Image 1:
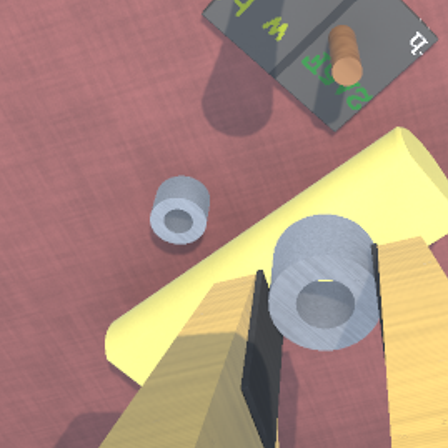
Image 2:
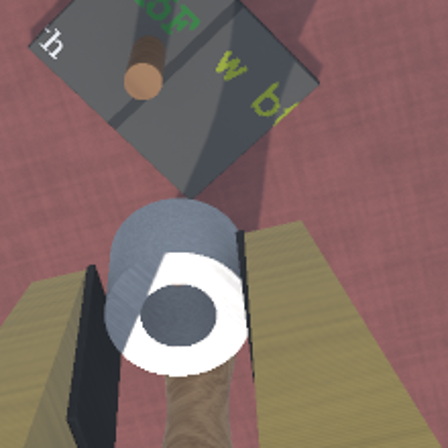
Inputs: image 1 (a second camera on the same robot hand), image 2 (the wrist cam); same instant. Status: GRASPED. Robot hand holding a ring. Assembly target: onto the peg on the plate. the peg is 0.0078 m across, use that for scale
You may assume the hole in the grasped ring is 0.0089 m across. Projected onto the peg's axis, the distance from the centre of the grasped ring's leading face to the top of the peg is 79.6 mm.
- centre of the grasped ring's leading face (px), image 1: [324, 258]
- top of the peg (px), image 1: [347, 71]
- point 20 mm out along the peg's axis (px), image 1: [352, 105]
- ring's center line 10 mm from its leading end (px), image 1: [325, 292]
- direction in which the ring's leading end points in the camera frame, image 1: [0.00, -0.42, 0.91]
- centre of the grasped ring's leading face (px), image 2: [177, 256]
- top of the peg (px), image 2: [143, 81]
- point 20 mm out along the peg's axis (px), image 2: [137, 111]
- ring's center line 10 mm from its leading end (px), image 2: [178, 300]
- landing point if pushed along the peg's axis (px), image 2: [186, 84]
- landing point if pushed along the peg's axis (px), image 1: [313, 70]
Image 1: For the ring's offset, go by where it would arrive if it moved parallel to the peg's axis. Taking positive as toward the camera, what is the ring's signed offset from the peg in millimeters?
+1.4 mm
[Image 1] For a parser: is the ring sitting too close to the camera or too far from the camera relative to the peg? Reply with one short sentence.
It is too close to the camera.
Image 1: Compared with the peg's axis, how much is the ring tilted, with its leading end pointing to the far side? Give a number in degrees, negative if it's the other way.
6
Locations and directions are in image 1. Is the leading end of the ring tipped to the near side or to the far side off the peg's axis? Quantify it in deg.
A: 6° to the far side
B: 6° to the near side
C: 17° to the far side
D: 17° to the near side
A
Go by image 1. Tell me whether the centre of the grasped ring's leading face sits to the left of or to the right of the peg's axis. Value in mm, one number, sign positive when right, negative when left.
-8.7
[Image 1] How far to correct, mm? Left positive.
-8.7 mm
